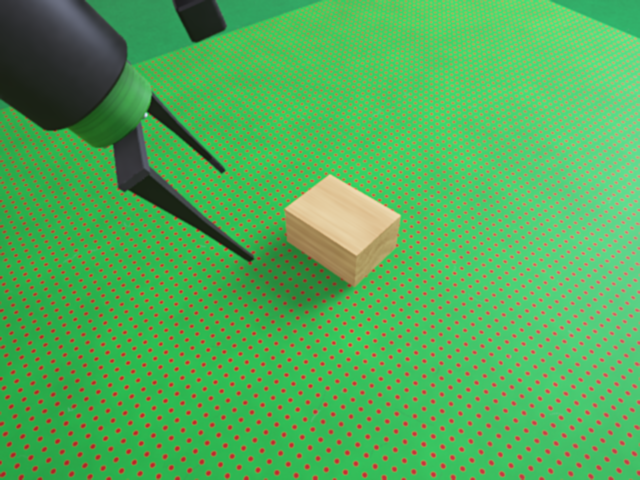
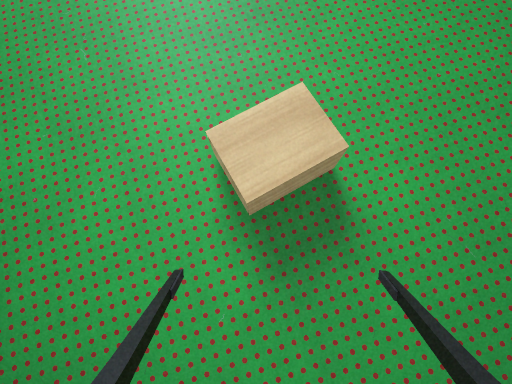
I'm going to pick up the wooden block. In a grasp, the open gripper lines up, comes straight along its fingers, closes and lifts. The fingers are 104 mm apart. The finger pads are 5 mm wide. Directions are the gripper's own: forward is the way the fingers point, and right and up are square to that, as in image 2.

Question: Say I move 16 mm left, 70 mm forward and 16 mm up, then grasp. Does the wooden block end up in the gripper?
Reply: No.

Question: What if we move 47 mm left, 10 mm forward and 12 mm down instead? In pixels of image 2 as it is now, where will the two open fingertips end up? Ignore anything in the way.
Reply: (110, 280) and (287, 282)

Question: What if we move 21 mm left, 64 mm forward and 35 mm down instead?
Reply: (181, 269) and (313, 270)

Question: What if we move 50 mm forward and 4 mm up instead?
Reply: (202, 230) and (350, 230)

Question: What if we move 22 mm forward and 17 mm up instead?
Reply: (191, 228) and (366, 229)

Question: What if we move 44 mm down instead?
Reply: (188, 341) and (370, 343)

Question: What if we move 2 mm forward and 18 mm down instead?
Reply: (186, 299) and (373, 300)
